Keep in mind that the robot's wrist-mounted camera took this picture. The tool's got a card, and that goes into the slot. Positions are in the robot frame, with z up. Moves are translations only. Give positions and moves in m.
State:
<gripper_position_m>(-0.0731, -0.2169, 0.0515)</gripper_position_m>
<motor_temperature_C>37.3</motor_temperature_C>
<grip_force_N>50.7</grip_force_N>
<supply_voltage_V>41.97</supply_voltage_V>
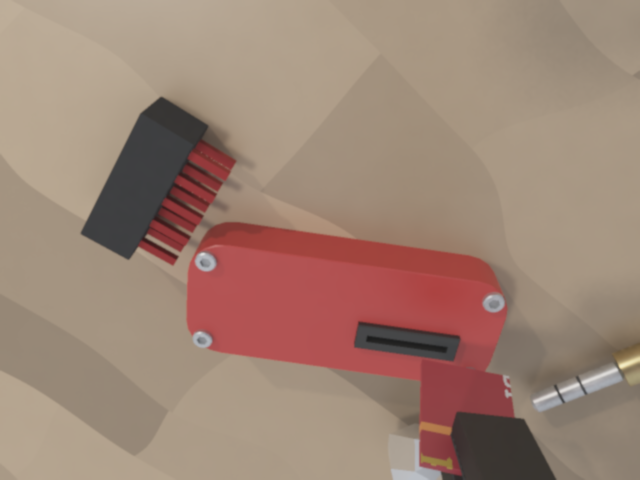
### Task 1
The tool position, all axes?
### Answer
(-0.0731, -0.2169, 0.0515)
